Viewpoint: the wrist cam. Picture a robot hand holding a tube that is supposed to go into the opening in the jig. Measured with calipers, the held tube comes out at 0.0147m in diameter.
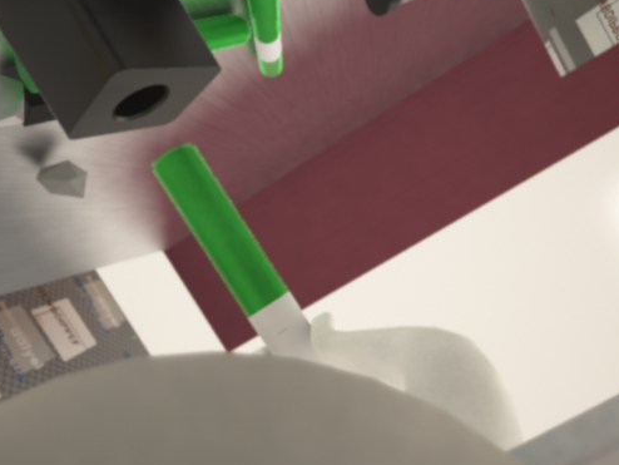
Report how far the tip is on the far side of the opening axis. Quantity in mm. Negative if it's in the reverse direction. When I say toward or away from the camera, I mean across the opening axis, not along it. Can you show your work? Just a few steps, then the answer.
Tip at (172, 155), opening at (141, 103)
Gap along the axis ≈ 20.0 mm
Pushed straight in, it lands at (136, 97)
Its miss has a component of 7.6 px toward the camera
Scale that way ≈ 1.36 px/mm
Offset = 7.6 / 1.36 = 5.6 mm
Final answer: -5.6
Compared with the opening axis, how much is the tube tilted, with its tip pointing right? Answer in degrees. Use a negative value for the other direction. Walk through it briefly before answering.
Tip at (172, 155)
50 mm back along its center line: (262, 294)
If it were straight, that would be at (259, 295)
The difference has a component of 3.0 px right
At about 3.29 px/mm, that's 3.0 / 3.29 = 0.9 mm
Its rear end leans asin(0.9 / 50) = 1° that way, so its tip points left
Final answer: -1
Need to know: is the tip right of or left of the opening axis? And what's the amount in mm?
0.5 mm left
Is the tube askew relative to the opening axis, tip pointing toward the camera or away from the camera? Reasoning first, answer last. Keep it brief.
If it were straight, the tube would be seen about 75° from end-on
It's seen about 71° from end-on
Its rear end leans 75 - 71 = 4° toward the camera, so its tip points away from the camera
Final answer: away
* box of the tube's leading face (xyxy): [152, 142, 191, 168]
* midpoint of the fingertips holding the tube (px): (292, 338)
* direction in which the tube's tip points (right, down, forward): [-0.54, -0.84, -0.01]
